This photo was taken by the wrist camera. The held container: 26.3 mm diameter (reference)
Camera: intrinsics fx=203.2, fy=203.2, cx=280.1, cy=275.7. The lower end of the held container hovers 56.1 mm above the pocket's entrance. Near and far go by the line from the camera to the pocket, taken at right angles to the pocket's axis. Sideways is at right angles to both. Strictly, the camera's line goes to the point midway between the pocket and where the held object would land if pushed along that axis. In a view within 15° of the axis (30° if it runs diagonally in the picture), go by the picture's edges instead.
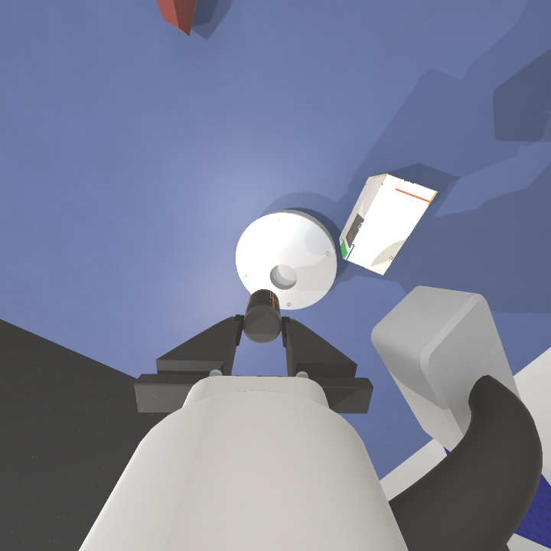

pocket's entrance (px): (283, 277)
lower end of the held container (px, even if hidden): (263, 302)
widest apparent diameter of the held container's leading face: 26 px
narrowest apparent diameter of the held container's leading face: 24 px
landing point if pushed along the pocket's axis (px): (278, 276)
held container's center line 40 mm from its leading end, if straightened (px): (246, 332)

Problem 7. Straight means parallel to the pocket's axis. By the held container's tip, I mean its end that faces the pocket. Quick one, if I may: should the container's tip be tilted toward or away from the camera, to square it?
Toward

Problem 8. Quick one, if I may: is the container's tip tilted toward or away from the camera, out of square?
Away

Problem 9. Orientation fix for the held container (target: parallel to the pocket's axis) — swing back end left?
yes
